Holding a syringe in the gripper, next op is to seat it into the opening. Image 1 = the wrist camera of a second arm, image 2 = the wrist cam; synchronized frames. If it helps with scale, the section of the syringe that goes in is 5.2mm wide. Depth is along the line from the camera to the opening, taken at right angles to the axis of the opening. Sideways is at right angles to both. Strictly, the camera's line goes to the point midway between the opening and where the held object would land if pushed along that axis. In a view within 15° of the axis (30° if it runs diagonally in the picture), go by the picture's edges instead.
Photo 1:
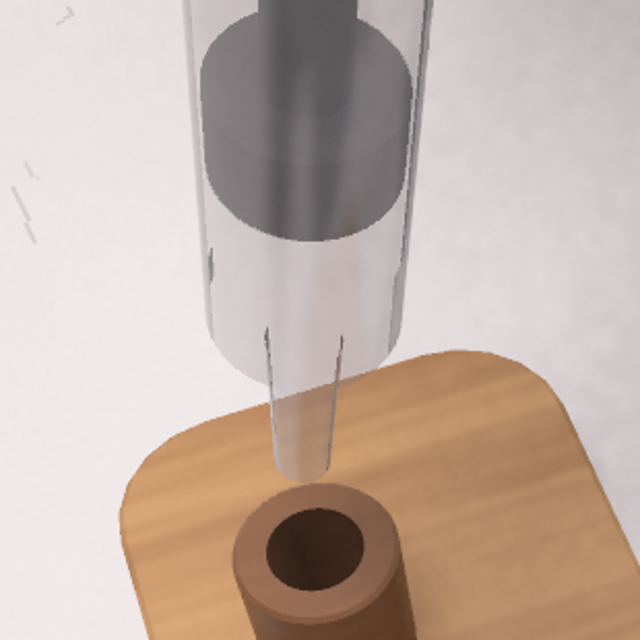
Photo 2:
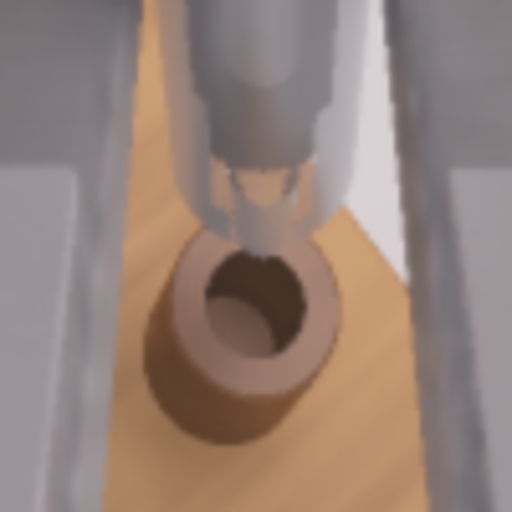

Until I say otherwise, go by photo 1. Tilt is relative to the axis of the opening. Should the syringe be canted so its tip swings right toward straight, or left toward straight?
Right

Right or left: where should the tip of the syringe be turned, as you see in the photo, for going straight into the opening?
right

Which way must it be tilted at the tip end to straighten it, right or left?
right

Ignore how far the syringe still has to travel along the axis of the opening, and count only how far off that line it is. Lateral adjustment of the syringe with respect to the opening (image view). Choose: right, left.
Left

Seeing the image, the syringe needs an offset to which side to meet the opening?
The left

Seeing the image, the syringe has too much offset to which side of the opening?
The right

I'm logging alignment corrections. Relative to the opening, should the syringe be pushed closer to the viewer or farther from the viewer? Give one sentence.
It should be pushed farther from the viewer.

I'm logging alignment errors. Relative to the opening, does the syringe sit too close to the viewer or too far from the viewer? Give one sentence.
It sits too close to the viewer.

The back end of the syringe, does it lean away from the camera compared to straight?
No

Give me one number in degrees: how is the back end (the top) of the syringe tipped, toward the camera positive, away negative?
+6°
